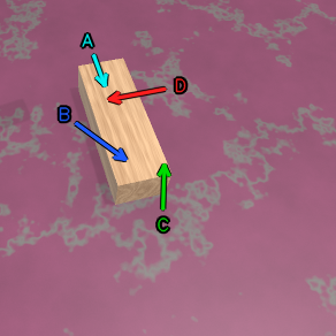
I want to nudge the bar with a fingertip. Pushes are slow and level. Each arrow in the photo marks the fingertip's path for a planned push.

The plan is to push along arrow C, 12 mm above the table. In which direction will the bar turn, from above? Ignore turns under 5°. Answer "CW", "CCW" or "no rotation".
CCW

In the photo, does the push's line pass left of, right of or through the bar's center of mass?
Right of it

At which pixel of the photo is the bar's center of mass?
(119, 127)

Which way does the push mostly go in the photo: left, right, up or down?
up

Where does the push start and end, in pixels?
From (163, 208) to (164, 165)
